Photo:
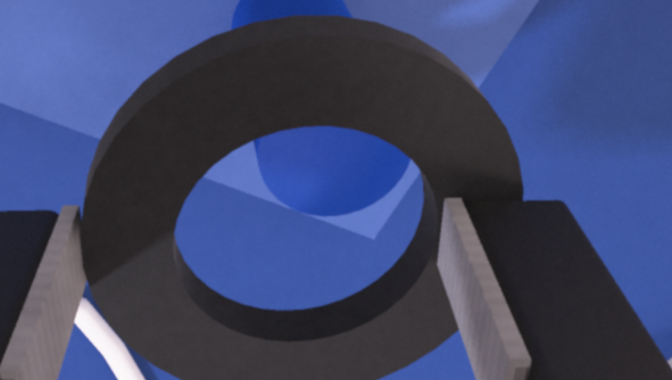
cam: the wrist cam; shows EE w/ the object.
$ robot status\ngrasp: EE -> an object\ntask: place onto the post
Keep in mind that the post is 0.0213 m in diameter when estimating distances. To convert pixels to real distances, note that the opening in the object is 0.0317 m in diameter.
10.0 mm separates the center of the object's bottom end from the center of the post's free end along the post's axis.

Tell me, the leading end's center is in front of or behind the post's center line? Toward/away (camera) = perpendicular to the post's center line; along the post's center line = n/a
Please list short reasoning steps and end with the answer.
Leading end at (299, 214), post at (336, 151)
Gap along the axis ≈ 10.0 mm
Pushed straight on, it lands at (288, 171)
Its miss has a component of 4.6 px away from the viewer
Scale that way ≈ 6.21 px/mm
Offset = 4.6 / 6.21 = 0.7 mm
Answer: Behind
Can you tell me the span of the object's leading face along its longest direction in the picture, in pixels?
425
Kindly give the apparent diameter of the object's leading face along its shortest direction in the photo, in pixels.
345
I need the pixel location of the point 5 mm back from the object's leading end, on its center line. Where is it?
(306, 238)
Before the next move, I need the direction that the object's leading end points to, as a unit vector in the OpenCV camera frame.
[-0.12, -0.53, 0.84]
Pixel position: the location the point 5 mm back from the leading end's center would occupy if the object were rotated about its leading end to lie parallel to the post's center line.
(306, 238)
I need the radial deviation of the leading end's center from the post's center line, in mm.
7.0
